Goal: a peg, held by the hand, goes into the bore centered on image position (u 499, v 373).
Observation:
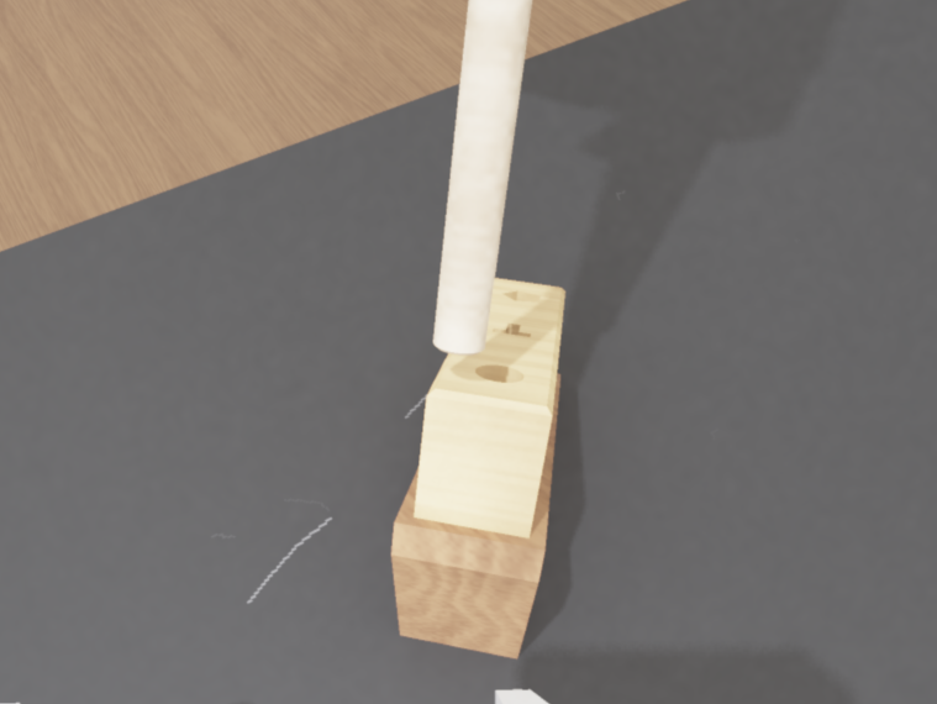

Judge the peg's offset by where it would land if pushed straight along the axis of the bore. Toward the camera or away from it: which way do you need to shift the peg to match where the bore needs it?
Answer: Away

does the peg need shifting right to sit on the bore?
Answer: yes
